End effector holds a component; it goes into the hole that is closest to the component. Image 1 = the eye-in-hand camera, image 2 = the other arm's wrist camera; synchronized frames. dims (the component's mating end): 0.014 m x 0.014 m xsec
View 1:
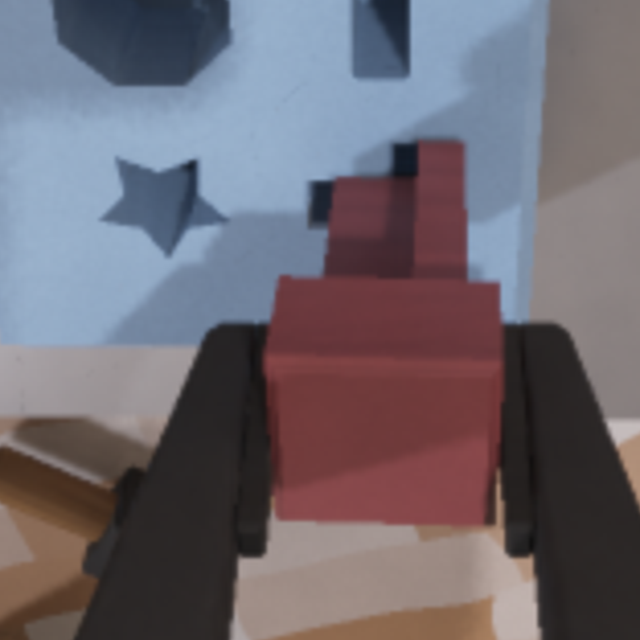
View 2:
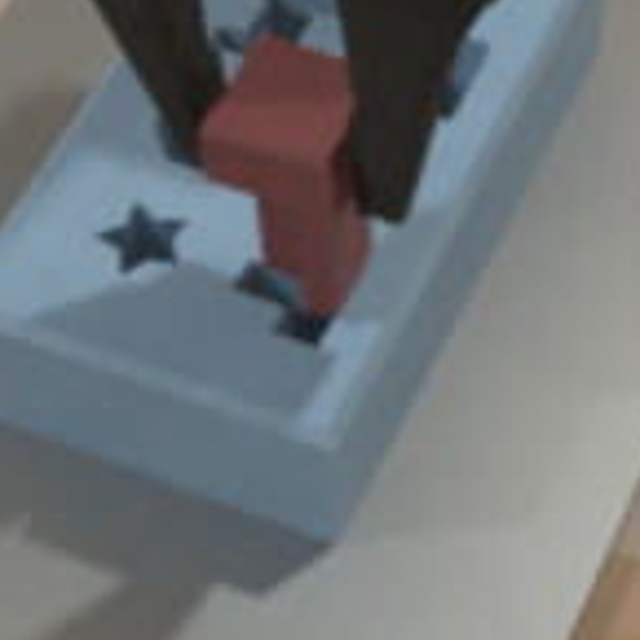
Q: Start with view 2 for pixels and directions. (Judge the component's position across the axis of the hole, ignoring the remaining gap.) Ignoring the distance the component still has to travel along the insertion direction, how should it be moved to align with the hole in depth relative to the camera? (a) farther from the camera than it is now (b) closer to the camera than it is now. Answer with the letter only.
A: b

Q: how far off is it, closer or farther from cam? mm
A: farther, 1.8 mm

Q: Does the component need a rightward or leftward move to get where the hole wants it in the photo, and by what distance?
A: Leftward, 3.2 mm

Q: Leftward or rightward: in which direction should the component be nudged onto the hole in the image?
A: Leftward

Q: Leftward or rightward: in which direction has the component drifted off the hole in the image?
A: Rightward
